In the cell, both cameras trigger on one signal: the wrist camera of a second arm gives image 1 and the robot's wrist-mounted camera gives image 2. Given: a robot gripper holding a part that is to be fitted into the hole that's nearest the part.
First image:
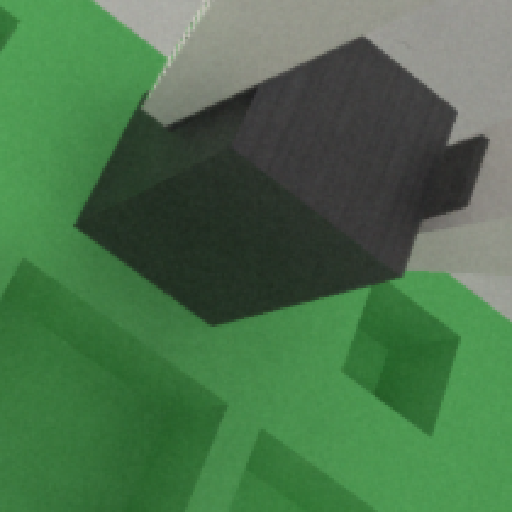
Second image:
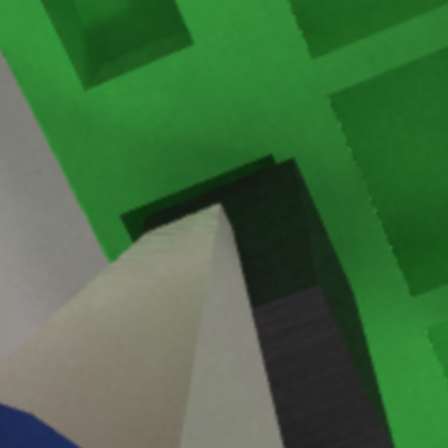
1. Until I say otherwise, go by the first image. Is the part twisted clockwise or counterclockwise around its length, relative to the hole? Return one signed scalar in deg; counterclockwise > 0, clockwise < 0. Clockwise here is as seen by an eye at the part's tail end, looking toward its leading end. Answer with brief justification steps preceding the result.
Across its leading end, its midline runs from (109,157) to (242,256)
Matched to the hole, that would run from (109,157) to (242,256)
So it's rolled about 0°
Answer: 0

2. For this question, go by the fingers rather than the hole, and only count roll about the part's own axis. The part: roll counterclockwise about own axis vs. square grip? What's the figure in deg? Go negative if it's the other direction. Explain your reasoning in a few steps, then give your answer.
Across its leading end, its midline runs from (109,157) to (242,256)
Square in the fingers, that would run from (109,157) to (242,256)
So it's rolled about 0°
Answer: 0

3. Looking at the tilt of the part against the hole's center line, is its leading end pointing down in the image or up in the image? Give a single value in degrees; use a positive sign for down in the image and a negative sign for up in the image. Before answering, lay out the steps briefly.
Leading end at (176,207)
50 mm back along its center line: (351,128)
If it were straight, that would be at (351,128)
The difference has a component of 0.0 px up in the image
At about 6.49 px/mm, that's 0.0 / 6.49 = 0.0 mm
Its tail end leans asin(0.0 / 50) = 0° that way
Answer: 0

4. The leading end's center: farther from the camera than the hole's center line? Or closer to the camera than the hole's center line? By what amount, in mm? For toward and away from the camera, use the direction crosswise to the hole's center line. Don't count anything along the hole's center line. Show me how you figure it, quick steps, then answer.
The first image: leading end at (176,207), hole at (192,195)
The second image: leading end at (250,256), hole at (228,255)
Let g be the gap along the axis, d the offset away from the first image's camera, and s the offset downward in the first image
s ≈ 0.8 mm
In the first image it looks -3.7 mm out along the axis: 0.61 g + 0.79 d = -3.7
In the second image it looks 4.8 mm across the axis (right is positive): -0.99 d + 0.15 s = 4.8
Solving: g = 0.1 mm, d = -4.7 mm
Answer: closer, 4.7 mm
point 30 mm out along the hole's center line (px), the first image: (287,151)
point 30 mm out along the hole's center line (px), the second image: (225,339)
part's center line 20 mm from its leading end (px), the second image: (252,308)
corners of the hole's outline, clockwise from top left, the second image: (118,215), (272,153), (334,295), (186,351)
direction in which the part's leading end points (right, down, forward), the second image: [0.02, -0.23, 0.97]
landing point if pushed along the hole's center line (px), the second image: (250,255)
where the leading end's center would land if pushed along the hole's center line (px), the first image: (176,207)

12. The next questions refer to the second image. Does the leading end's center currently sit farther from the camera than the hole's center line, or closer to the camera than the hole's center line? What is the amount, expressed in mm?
0.0 mm

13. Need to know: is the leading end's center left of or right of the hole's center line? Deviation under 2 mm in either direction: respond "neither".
right

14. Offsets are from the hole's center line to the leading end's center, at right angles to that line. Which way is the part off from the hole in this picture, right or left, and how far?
Right, 4.8 mm

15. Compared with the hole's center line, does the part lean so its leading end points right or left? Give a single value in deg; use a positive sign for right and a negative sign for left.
0
